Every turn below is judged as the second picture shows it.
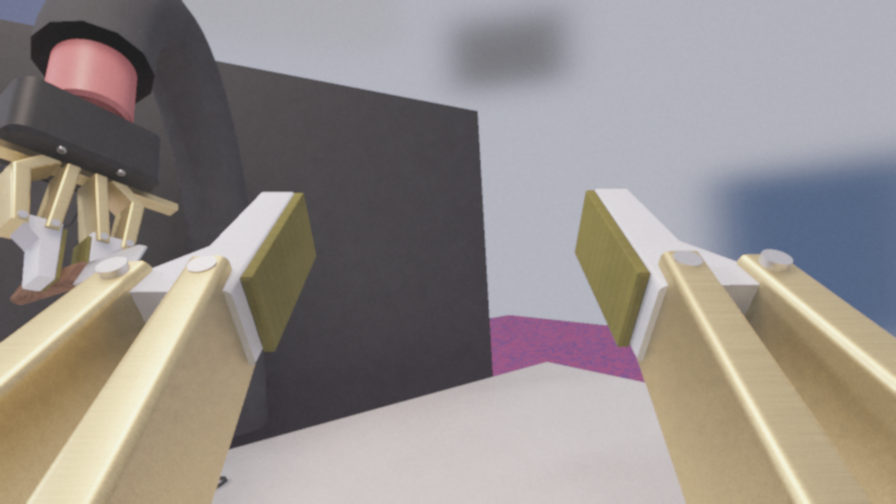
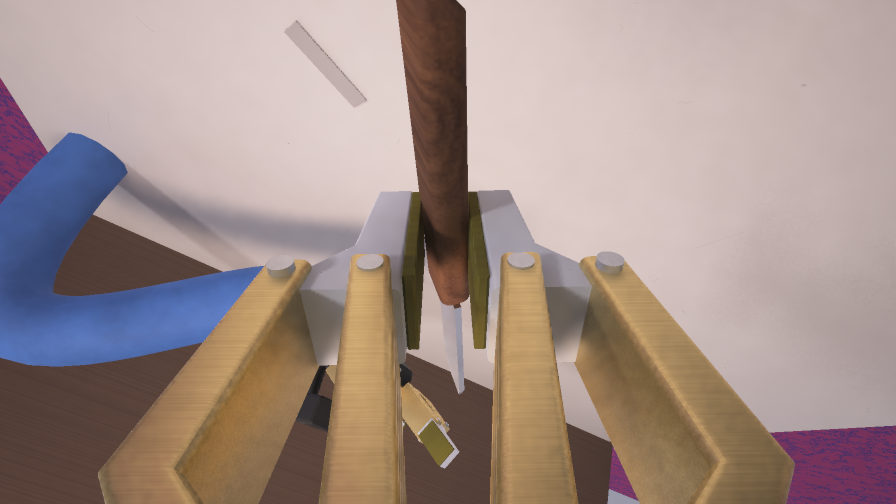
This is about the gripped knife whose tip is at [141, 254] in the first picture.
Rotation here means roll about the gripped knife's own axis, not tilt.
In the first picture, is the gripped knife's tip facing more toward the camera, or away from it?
toward
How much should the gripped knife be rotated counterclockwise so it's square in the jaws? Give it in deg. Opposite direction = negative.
-18
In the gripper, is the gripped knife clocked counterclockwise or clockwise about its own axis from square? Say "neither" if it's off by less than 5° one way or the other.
counterclockwise
